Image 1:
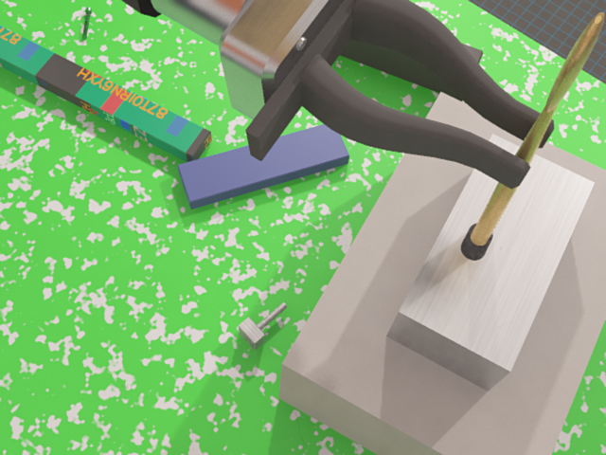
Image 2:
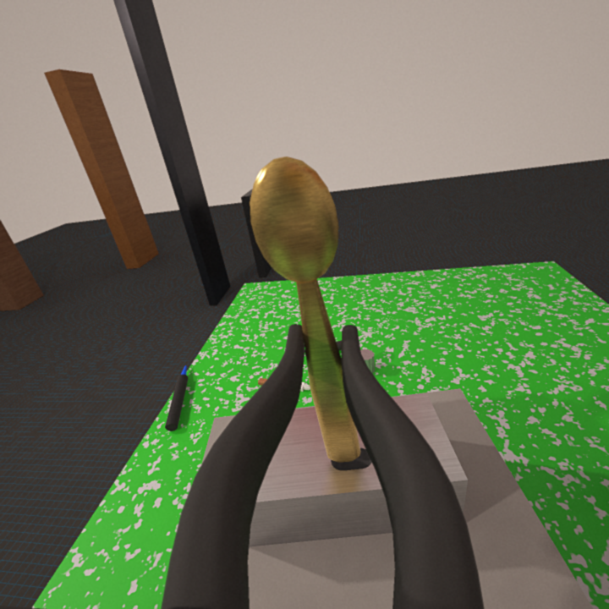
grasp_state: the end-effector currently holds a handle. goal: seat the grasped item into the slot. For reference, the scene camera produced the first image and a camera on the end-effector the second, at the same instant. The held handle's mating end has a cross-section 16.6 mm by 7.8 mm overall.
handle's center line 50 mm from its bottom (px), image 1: (512, 178)
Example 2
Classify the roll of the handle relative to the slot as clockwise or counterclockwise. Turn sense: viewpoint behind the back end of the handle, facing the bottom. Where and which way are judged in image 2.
clockwise
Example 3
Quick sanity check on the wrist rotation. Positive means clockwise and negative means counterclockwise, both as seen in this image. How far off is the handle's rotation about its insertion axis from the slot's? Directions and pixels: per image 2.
4°
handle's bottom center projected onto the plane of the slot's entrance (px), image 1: (480, 236)
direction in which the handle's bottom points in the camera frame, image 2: [0.19, 0.85, 0.49]
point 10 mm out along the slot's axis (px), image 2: (349, 445)
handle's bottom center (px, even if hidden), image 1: (481, 235)
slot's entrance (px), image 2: (351, 459)
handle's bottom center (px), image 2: (344, 457)
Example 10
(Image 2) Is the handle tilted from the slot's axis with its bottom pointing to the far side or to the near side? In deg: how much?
far side, 2°
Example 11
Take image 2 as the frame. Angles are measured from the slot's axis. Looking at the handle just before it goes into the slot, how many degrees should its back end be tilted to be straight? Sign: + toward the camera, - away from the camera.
-2°
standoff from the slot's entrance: 1 mm
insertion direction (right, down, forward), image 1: [-0.05, 0.43, 0.90]
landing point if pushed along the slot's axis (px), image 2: (345, 459)
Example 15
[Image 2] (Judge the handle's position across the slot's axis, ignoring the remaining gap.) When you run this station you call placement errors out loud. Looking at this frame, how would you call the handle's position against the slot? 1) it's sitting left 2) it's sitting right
1
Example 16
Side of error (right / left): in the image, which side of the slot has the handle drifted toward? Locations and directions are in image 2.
Left
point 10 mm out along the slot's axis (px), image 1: (482, 232)
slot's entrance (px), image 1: (476, 241)
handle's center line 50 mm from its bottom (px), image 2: (328, 383)
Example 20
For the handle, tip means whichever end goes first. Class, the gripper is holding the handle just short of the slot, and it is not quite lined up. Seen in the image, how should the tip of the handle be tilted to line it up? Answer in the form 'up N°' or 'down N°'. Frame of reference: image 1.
up 3°
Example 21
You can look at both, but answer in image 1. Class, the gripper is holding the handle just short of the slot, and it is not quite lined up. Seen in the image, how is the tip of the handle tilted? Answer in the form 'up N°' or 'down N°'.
down 3°
